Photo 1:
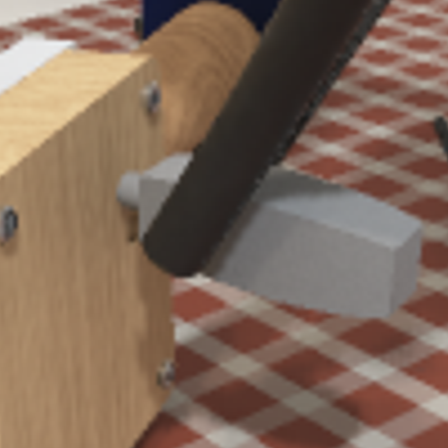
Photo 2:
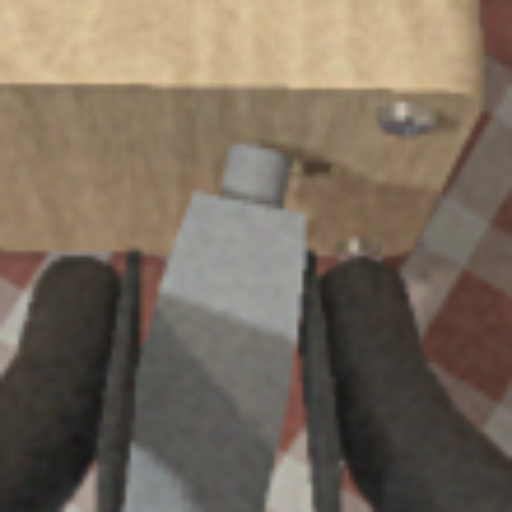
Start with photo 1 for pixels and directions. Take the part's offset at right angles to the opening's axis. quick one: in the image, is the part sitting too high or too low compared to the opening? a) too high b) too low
a
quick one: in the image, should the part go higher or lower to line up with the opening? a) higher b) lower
b
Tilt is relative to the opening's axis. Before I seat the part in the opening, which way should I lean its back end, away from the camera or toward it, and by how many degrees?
Away from the camera, by 8 degrees.
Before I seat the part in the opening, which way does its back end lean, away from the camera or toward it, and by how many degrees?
Toward the camera, by 8 degrees.
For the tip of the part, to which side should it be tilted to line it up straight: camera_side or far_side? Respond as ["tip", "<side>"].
["tip", "camera_side"]
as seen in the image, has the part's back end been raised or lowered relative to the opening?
it's been lowered.
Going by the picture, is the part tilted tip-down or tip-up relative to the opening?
tip-up
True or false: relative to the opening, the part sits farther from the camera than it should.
False
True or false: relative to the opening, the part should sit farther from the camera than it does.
True
